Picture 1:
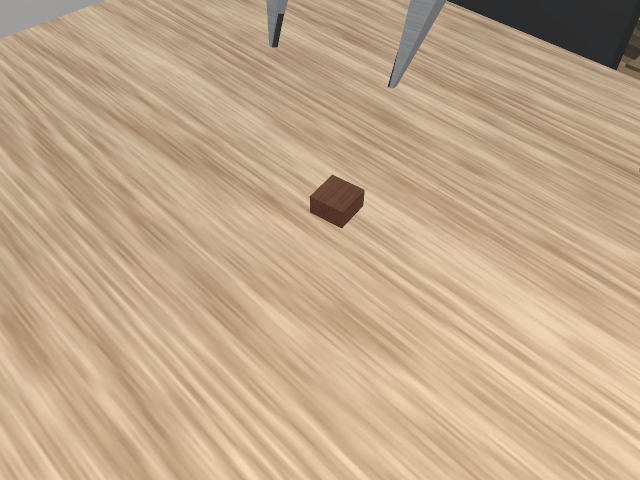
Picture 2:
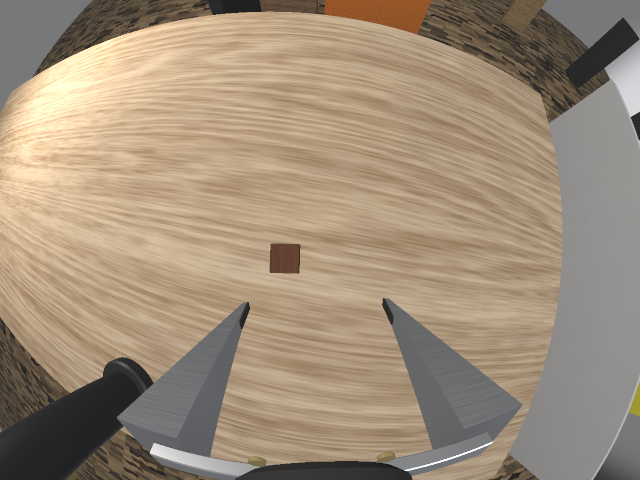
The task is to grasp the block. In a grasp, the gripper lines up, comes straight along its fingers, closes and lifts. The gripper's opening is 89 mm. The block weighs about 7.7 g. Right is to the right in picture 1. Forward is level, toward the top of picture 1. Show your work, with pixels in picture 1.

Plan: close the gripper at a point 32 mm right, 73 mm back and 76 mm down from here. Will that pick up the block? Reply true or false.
Open fingertips: (321, 199) and (436, 250)
Their height above the table: 14 mm
Way in: a finger hits the block at (323, 193).
Answer: false
